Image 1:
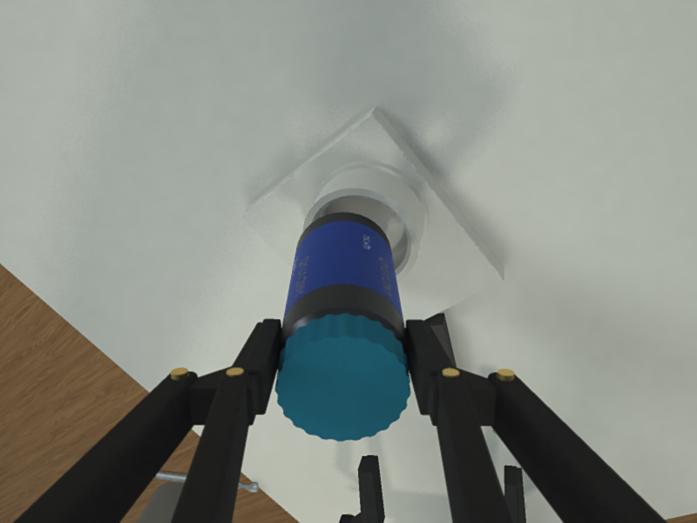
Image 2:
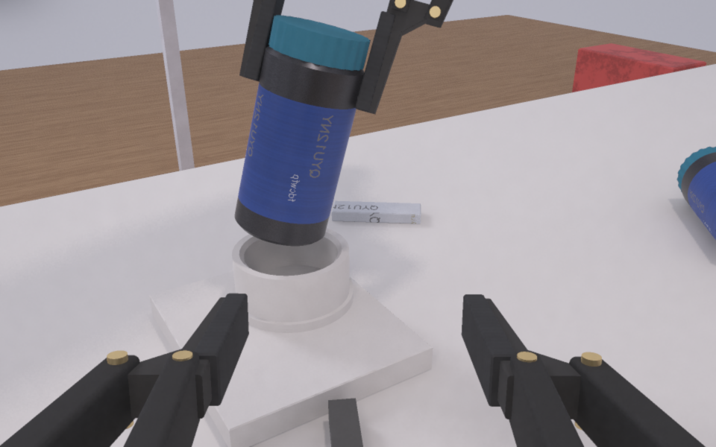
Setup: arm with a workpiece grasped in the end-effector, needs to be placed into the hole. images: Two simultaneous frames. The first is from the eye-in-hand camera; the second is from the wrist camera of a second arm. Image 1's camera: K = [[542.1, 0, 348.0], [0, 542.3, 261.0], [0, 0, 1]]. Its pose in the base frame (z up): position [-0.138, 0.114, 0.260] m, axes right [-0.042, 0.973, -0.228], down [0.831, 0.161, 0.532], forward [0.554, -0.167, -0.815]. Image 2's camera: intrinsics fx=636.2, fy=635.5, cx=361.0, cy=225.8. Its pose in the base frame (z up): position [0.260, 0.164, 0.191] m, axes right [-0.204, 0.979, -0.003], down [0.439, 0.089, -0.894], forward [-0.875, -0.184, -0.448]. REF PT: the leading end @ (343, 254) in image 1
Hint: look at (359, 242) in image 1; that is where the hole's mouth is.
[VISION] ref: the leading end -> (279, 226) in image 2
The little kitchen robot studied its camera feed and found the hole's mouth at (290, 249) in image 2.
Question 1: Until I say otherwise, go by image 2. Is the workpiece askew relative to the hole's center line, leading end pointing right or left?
left
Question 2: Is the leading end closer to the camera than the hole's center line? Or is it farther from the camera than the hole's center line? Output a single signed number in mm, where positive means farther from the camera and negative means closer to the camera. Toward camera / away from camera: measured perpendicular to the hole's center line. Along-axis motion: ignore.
1.3
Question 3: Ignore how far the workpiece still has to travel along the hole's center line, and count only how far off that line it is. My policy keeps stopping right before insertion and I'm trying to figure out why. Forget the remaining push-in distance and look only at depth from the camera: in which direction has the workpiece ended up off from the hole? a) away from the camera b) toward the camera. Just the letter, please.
a
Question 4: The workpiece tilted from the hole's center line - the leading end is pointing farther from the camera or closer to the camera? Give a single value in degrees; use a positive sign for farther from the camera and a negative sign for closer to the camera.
-1.7
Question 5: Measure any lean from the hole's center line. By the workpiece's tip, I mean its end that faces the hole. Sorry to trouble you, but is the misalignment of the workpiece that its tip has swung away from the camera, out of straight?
No
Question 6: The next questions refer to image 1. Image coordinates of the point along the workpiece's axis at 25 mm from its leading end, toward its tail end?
(343, 281)
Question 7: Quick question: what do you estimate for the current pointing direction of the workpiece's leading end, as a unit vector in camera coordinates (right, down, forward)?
[-0.01, -0.46, 0.89]
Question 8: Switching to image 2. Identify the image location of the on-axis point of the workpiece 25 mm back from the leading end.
(290, 178)
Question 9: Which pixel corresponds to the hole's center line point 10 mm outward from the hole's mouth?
(289, 231)
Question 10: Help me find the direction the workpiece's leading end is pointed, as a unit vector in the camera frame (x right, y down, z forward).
[-0.24, 0.89, 0.38]
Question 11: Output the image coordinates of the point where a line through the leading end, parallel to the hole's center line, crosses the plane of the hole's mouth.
(281, 248)
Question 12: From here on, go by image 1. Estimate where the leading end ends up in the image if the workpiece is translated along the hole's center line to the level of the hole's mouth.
(349, 241)
